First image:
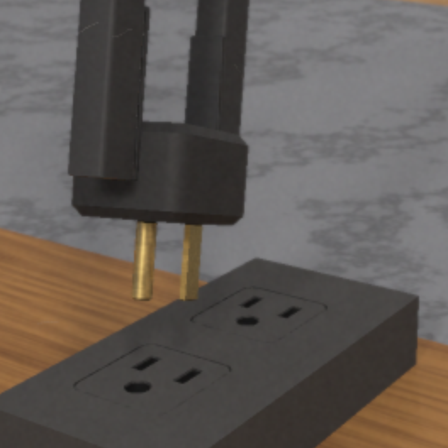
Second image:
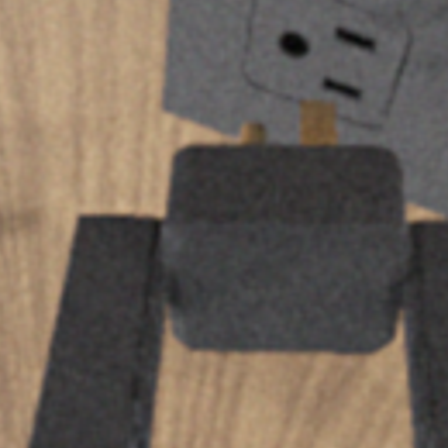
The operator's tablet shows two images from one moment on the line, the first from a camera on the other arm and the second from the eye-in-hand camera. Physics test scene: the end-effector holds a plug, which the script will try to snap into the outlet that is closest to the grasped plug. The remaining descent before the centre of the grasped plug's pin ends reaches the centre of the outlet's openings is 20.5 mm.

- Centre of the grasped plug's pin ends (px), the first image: [154, 298]
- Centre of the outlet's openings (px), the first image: [153, 377]
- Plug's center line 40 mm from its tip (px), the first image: [166, 128]
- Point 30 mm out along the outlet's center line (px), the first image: [149, 260]
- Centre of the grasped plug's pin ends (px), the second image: [287, 130]
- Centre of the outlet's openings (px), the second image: [322, 56]
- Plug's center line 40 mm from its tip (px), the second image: [284, 302]
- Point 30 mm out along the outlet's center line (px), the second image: [268, 163]
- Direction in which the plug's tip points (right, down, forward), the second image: [0.00, -0.73, 0.68]
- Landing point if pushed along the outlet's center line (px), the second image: [323, 59]
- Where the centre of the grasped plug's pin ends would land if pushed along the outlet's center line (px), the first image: [156, 377]
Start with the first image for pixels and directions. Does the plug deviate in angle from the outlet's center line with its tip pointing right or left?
Left
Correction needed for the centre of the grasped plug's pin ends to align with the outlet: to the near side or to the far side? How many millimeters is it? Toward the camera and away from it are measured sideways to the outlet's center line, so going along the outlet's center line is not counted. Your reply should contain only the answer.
Far side, 0.3 mm
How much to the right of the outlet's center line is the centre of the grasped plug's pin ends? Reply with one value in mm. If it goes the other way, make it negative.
+0.7
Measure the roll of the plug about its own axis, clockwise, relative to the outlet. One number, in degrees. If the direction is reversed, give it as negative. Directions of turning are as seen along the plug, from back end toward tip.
-9
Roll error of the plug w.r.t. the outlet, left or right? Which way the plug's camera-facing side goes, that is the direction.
Right
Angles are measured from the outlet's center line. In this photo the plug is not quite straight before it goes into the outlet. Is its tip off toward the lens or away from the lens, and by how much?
Toward the lens, 18°
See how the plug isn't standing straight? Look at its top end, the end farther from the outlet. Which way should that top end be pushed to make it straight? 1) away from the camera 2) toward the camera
2
